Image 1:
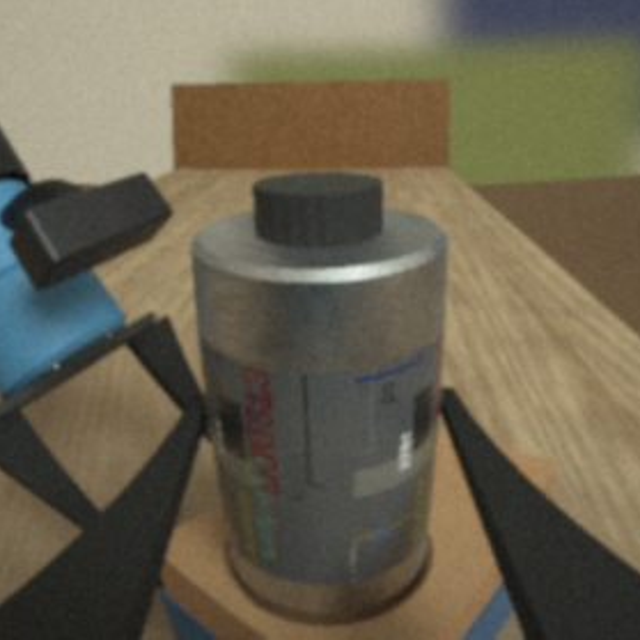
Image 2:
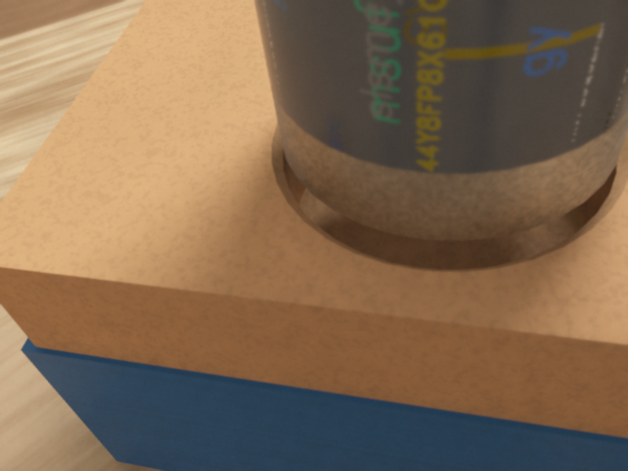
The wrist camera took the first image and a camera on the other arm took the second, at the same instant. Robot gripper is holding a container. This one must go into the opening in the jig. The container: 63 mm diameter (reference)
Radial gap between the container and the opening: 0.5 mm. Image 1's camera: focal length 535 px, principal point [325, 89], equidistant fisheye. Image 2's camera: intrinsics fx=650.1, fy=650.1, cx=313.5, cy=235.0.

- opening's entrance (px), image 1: [328, 548]
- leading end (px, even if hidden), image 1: [327, 543]
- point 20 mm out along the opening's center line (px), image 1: [327, 509]
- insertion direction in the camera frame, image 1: [0.02, 1.00, 0.00]
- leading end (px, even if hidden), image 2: [444, 122]
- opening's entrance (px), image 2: [443, 133]
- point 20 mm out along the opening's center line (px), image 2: [447, 44]
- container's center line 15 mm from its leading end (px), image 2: [448, 55]
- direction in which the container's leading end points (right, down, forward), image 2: [0.11, 0.65, 0.75]
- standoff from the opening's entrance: 0.28 cm
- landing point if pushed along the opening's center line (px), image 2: [444, 133]
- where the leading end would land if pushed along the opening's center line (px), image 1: [327, 548]

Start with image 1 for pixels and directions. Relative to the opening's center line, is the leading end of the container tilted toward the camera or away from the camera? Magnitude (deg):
0°

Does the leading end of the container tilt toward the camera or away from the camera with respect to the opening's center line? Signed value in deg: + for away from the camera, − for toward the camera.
0

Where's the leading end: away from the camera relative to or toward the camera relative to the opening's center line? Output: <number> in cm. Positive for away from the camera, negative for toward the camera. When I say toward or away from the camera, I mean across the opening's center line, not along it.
-0.01
